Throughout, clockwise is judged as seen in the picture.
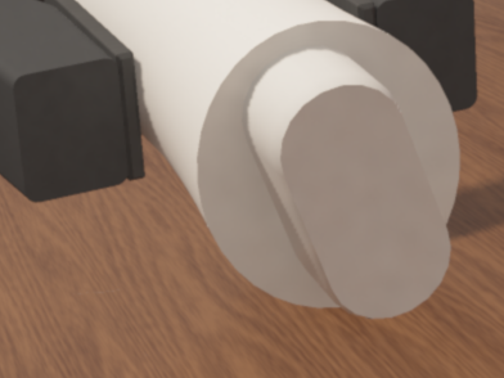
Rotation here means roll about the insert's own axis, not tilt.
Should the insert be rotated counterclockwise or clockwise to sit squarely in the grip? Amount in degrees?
18 degrees clockwise
